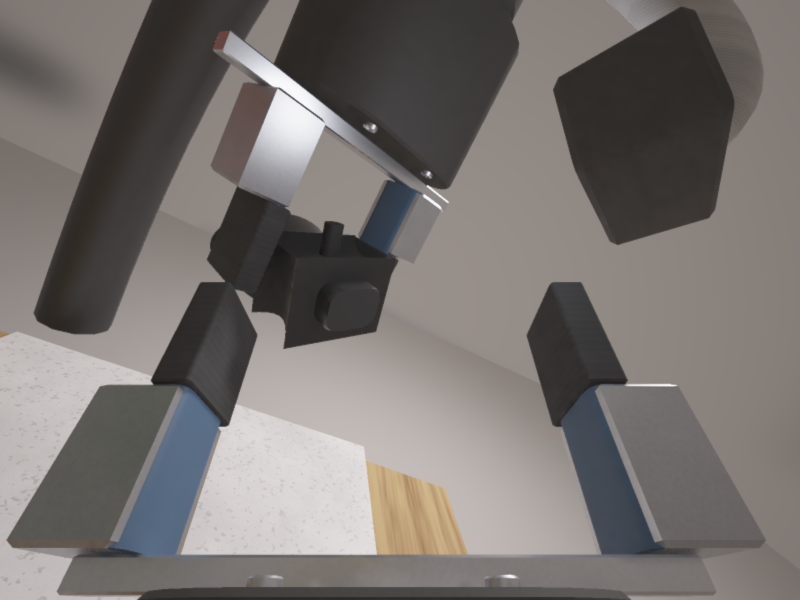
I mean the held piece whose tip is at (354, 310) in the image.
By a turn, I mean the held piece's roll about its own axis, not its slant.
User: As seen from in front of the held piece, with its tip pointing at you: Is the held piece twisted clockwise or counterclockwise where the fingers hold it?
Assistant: Counterclockwise
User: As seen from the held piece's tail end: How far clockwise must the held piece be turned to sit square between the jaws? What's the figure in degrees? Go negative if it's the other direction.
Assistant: -17
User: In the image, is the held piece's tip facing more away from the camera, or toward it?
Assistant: Toward
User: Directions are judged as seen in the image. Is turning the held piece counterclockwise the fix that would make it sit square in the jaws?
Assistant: No
